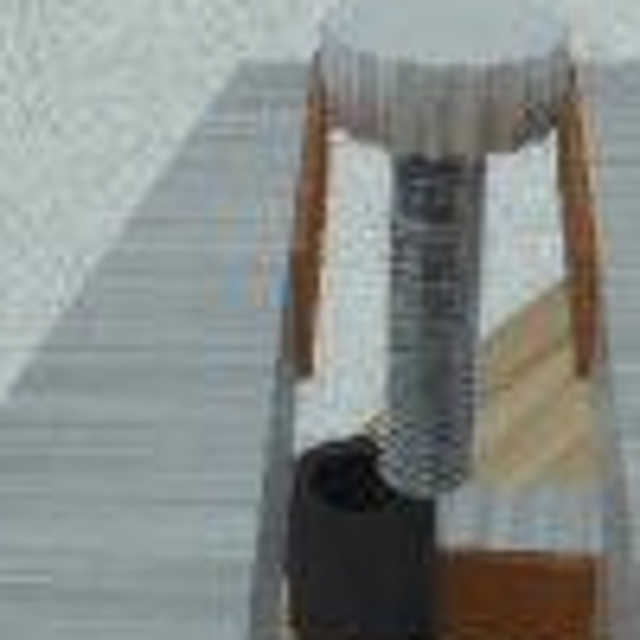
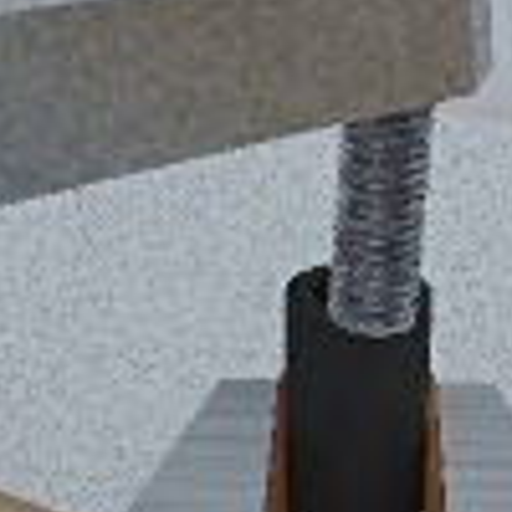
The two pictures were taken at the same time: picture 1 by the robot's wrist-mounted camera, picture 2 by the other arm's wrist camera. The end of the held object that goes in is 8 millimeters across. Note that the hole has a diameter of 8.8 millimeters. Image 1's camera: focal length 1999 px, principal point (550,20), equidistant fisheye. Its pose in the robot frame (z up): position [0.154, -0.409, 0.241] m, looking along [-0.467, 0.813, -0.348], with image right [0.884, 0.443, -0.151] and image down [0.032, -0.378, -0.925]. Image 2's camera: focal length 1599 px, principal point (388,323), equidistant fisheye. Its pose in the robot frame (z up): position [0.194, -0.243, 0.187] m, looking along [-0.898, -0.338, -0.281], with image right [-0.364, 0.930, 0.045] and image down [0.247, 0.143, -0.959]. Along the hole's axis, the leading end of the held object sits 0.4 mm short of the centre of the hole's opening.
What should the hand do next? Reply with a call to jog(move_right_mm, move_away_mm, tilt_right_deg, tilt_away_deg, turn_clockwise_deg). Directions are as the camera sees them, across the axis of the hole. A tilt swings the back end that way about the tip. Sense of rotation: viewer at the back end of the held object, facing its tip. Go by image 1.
jog(-5.8, -0.3, -2, -3, 0)
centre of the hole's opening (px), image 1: (359,480)
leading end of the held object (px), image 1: (427,474)
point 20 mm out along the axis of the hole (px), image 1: (353,280)
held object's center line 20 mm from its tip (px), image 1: (435,268)
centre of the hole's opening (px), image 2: (358,291)
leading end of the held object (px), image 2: (372,315)
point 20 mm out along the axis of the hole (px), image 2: (362,82)
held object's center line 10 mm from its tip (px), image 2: (380,212)
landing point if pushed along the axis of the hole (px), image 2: (372,319)
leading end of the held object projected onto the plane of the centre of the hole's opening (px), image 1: (427,477)
